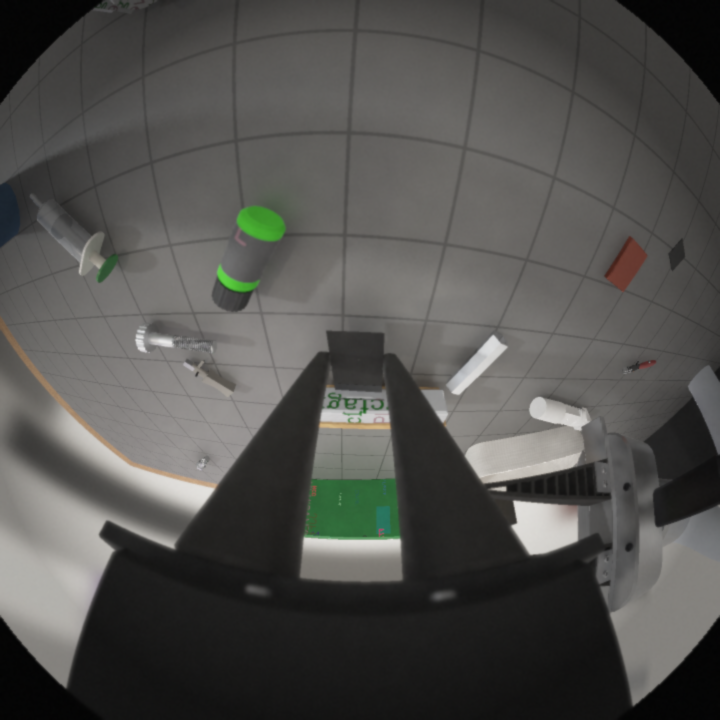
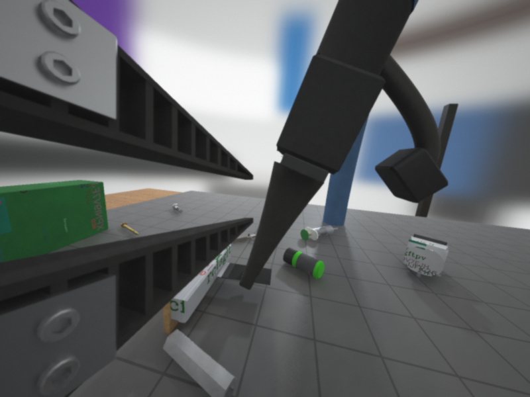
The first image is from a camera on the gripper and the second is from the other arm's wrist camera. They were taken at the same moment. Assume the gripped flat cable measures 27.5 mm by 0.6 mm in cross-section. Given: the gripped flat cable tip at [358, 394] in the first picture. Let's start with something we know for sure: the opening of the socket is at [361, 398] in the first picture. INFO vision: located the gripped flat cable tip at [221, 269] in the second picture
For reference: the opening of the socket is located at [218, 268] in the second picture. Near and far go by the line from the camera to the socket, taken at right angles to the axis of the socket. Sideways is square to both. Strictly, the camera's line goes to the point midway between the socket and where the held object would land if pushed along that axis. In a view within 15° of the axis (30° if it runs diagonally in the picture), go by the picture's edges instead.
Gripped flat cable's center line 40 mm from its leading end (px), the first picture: [355, 346]
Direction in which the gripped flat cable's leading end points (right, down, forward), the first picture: [0.03, 0.69, 0.72]
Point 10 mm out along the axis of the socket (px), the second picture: [227, 270]
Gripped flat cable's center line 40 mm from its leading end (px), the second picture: [261, 275]
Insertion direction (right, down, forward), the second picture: [-0.98, -0.11, 0.16]
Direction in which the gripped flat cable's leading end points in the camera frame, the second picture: [-0.99, -0.11, 0.10]
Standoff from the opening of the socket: 3.1 mm
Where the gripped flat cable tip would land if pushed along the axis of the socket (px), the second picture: [218, 268]
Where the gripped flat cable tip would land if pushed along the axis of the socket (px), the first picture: [358, 397]
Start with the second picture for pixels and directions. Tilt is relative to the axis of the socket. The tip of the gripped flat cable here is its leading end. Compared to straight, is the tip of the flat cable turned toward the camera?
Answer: Yes
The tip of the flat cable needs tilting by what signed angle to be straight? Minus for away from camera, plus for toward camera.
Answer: -3°
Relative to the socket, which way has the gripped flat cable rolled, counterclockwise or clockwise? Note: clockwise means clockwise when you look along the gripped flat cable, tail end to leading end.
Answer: Clockwise
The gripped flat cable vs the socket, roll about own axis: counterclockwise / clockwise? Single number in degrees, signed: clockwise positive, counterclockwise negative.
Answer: 5
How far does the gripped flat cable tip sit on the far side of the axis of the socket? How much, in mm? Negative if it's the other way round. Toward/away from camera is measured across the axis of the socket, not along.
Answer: 1.7
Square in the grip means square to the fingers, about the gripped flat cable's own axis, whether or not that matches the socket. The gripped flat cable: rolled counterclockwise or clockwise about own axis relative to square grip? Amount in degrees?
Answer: Clockwise, 5°
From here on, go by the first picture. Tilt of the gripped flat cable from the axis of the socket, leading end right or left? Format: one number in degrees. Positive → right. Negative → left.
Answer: 3
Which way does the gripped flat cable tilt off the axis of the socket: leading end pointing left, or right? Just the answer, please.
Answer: Right
